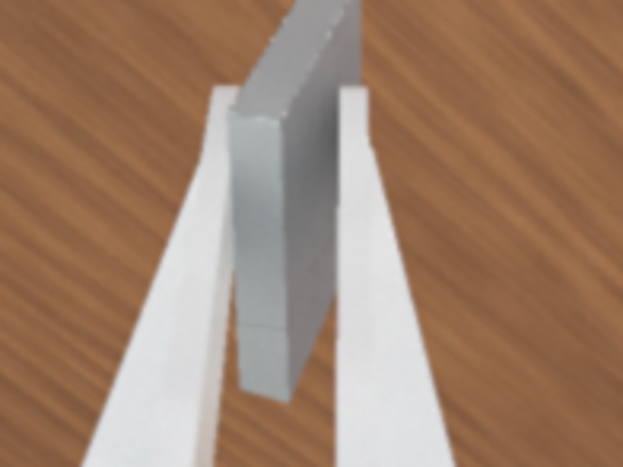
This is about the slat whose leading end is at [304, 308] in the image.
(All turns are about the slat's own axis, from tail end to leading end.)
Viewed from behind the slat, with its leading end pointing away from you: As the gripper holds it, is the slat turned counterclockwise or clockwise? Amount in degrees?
Clockwise, 18.0°

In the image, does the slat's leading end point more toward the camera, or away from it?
Away
